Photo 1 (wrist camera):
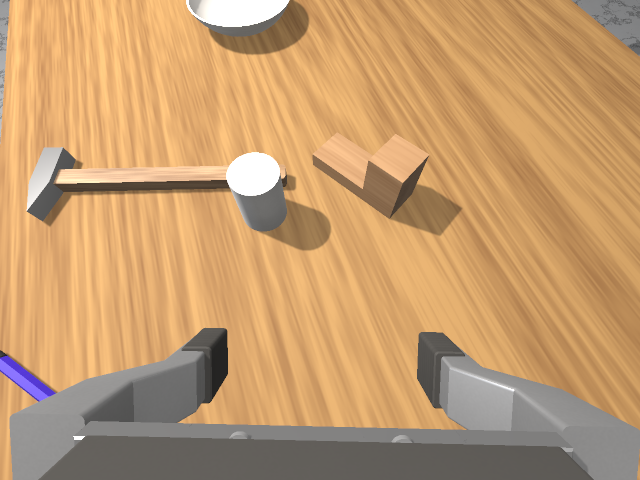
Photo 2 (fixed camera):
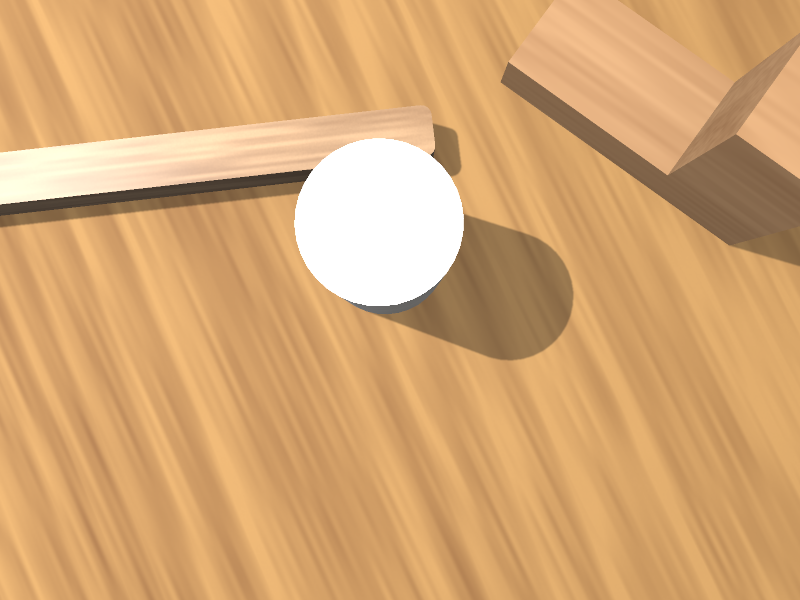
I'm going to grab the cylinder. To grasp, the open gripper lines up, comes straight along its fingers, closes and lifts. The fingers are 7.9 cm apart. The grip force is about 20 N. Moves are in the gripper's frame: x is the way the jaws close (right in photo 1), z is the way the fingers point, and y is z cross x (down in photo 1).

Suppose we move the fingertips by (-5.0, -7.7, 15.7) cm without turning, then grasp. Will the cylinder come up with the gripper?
Yes.

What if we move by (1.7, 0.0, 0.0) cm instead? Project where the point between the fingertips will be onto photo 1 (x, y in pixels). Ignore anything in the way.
(362, 355)

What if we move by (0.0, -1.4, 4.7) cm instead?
(323, 294)
